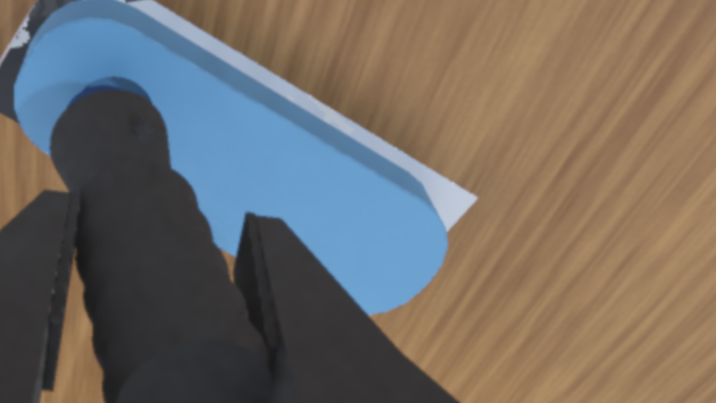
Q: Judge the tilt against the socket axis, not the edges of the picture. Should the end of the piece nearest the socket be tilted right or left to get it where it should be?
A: right
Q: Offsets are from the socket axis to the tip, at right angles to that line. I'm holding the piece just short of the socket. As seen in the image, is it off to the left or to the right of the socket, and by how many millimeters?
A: To the left, 2 mm
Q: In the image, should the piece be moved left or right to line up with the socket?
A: Right
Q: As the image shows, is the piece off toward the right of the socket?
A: No
